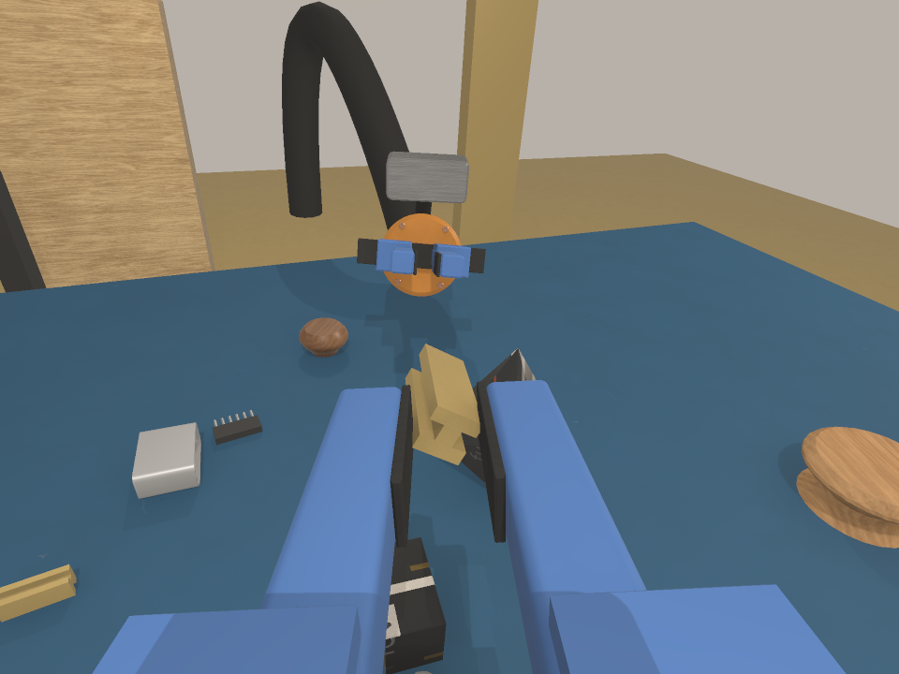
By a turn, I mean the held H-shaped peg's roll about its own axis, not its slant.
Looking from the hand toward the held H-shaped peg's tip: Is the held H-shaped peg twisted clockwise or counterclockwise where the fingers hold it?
Clockwise
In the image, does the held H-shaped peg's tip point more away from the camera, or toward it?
Away
